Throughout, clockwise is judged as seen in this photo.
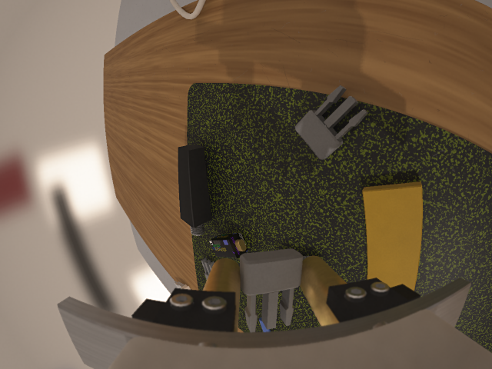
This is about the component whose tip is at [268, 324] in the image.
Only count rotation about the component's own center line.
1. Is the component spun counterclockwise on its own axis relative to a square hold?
yes

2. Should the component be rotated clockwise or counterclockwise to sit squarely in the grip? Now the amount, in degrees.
14° clockwise
